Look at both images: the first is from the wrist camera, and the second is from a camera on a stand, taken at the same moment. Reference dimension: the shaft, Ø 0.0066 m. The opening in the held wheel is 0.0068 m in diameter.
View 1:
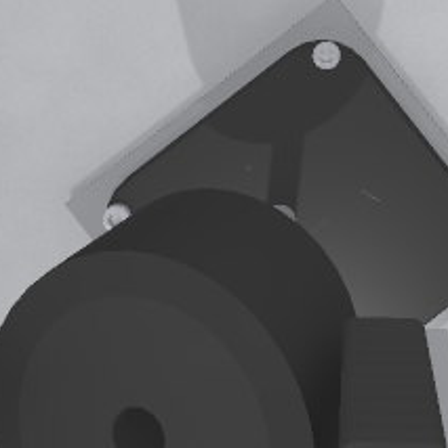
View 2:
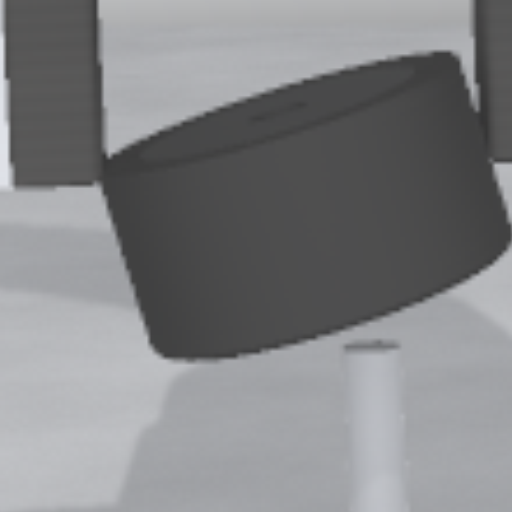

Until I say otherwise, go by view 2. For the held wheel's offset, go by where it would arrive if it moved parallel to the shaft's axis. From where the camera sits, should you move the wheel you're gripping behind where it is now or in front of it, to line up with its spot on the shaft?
In front
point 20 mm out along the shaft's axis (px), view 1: [227, 414]
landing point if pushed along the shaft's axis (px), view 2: [337, 345]
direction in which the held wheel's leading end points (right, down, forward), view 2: [0.30, 0.95, 0.03]
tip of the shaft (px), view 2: [370, 346]

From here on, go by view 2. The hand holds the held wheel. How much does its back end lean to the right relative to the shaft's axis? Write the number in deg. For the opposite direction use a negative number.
-14
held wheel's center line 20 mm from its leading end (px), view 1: [146, 426]
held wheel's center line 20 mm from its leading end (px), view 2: [281, 127]
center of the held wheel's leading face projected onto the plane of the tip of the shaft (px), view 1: [227, 312]
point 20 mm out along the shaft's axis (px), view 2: [361, 168]
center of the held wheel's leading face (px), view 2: [334, 295]
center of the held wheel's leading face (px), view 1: [220, 332]
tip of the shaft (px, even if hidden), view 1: [251, 325]

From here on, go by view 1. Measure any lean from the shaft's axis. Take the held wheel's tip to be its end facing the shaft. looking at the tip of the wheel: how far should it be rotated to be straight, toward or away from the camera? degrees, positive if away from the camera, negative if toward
+5°

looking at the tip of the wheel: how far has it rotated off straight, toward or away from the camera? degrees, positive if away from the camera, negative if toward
-5°
